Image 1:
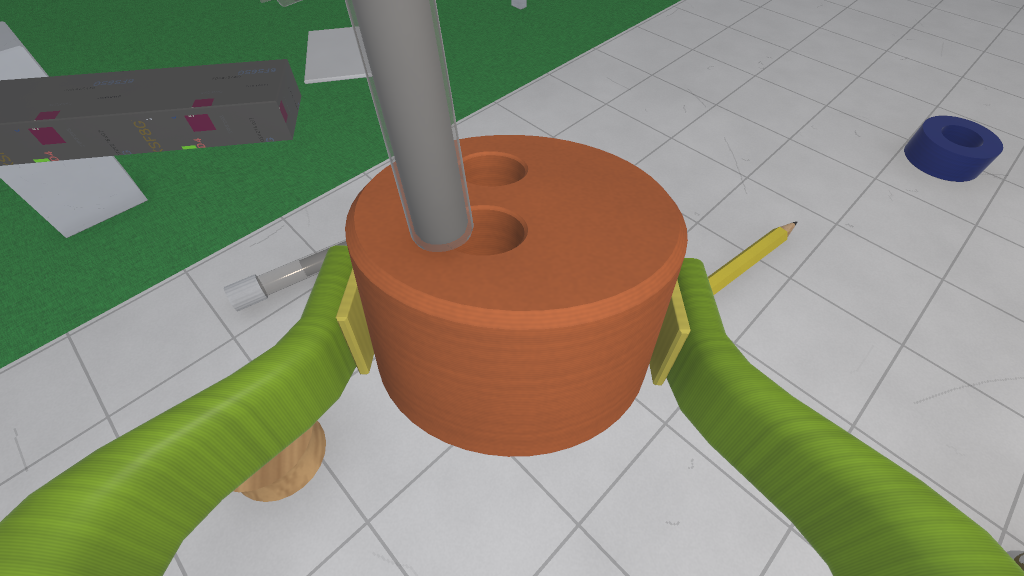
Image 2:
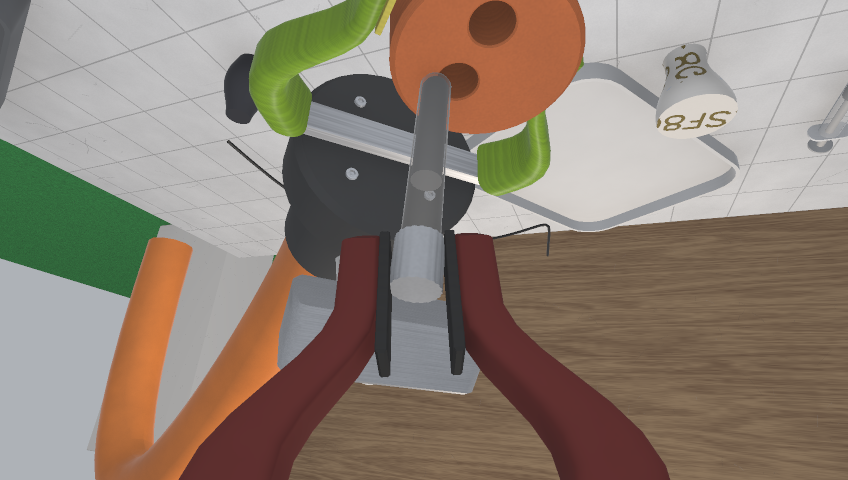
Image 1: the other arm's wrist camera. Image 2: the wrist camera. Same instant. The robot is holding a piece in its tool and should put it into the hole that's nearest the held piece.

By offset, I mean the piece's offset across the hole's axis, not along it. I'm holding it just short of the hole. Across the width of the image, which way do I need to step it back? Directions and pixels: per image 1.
To the right.
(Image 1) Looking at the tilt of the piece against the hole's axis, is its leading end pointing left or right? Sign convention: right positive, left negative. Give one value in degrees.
6
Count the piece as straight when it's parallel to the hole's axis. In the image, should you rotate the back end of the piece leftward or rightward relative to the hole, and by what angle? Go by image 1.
Rightward, 6°
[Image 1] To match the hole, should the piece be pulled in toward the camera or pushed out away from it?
Pushed out
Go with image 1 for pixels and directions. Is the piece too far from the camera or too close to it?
Too close to the camera, by 2.0 mm.
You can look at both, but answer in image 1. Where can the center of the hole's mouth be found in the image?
(483, 228)
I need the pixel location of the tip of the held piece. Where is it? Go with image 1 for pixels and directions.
(443, 234)
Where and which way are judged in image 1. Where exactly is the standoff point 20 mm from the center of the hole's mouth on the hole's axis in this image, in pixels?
(481, 87)
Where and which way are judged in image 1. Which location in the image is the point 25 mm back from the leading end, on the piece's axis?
(400, 43)
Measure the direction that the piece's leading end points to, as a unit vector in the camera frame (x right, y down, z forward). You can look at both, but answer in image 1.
[0.08, 0.74, 0.67]
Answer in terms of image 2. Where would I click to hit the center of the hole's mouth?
(457, 82)
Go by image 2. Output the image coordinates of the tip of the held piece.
(435, 84)
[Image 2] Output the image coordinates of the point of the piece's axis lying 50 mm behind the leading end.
(421, 226)
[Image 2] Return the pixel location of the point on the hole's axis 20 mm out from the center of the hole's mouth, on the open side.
(462, 132)
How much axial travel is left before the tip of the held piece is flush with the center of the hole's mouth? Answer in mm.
0.6 mm
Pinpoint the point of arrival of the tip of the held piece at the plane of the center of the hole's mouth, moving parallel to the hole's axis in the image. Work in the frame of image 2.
(435, 83)
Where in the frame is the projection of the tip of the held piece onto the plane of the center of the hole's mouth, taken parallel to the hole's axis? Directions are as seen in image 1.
(443, 238)
